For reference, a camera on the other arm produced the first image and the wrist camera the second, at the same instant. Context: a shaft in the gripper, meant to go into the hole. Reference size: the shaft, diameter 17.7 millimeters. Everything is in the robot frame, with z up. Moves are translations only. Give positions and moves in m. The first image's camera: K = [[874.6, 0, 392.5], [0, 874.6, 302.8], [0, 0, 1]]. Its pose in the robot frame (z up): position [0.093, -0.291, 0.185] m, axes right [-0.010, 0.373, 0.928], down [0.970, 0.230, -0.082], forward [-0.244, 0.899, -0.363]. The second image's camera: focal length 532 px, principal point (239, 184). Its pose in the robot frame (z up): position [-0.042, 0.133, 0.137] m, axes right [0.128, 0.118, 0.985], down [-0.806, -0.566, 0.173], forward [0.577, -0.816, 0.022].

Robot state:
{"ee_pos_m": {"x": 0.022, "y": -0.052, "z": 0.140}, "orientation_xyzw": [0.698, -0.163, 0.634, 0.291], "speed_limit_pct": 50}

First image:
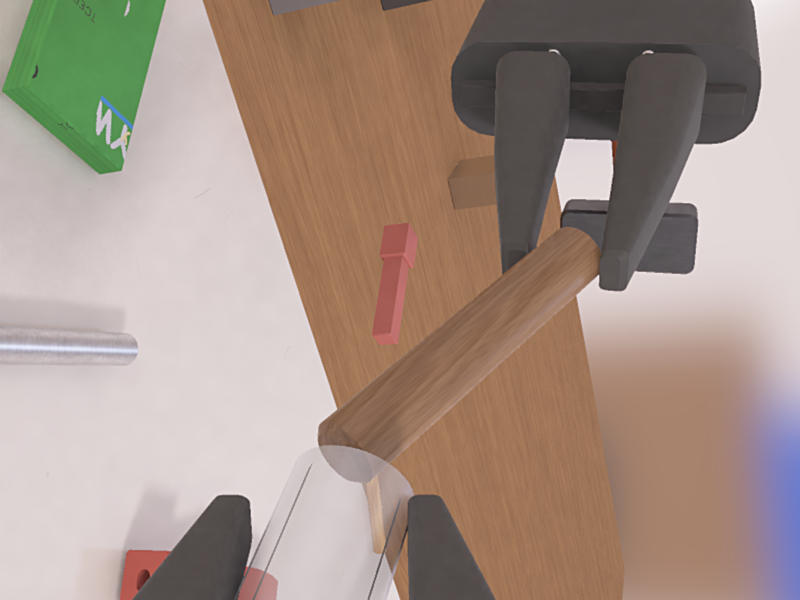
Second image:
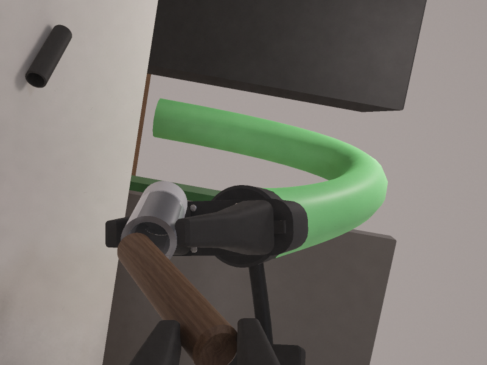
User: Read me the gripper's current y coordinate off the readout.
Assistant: -0.052 m

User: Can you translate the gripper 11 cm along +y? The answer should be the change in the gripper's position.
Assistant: {"x": 0.000, "y": 0.110, "z": 0.000}

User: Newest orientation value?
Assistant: [0.698, -0.163, 0.634, 0.291]
